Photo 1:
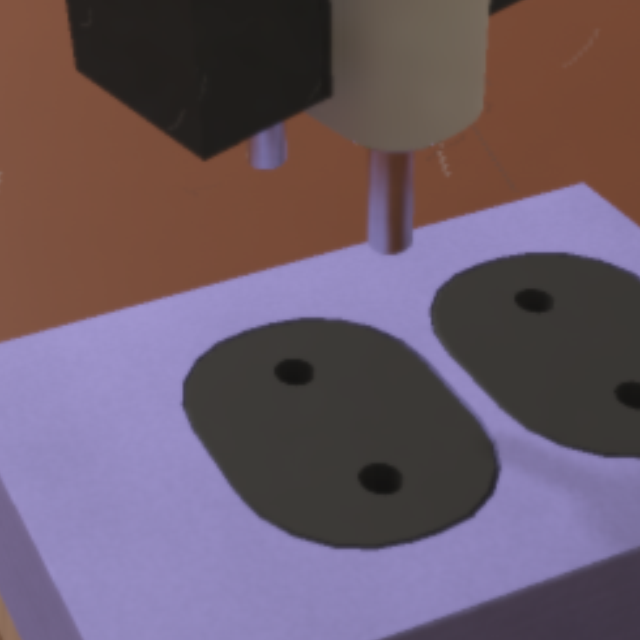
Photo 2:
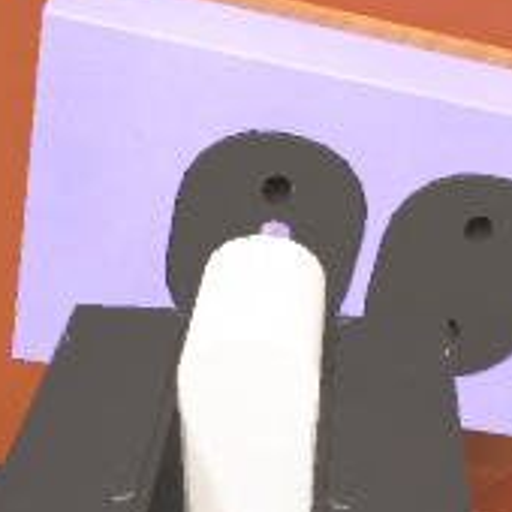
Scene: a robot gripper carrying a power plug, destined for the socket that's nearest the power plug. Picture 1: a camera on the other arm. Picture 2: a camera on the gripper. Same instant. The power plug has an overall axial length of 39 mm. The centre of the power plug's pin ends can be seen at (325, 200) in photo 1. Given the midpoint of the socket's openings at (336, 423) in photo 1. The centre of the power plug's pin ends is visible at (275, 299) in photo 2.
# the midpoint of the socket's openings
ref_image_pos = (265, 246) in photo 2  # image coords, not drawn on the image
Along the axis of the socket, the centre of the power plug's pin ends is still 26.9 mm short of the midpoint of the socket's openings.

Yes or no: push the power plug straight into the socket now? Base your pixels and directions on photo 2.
No. Swing the power plug's rear end 6° right, pivoting on its leading end. Turn it 12° clockwise, as seen from its rear end. Shift the power plug 0.9 mm left and 4.9 mm away from the camera. Then slide it straight in.
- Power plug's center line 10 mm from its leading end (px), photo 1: (323, 121)
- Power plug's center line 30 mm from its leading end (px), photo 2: (256, 425)
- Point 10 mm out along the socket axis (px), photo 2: (267, 275)
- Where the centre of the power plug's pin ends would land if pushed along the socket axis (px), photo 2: (269, 216)
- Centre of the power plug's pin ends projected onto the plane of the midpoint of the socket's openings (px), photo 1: (311, 396)
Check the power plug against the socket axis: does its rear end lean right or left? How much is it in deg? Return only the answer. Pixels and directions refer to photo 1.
Left, 4°
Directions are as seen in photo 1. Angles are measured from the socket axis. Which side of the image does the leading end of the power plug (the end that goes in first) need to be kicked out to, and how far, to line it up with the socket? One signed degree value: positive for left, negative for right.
4°
